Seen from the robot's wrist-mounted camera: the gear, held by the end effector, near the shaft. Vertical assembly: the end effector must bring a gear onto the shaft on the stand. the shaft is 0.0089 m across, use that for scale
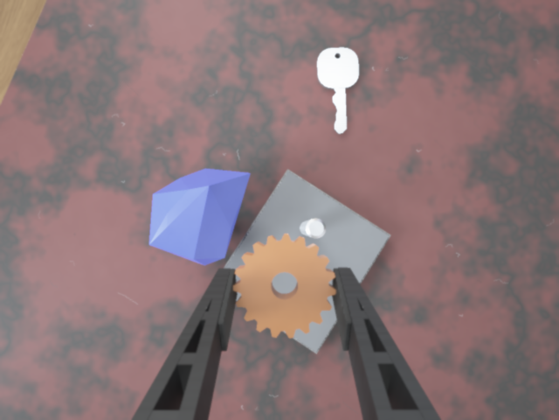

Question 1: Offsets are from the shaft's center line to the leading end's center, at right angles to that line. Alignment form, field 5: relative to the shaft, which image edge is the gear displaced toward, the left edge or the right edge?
Left edge

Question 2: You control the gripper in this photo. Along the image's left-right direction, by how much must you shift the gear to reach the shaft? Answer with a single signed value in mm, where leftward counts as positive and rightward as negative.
-14.0 mm

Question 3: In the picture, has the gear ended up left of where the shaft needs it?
Yes

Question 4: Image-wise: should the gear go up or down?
Up
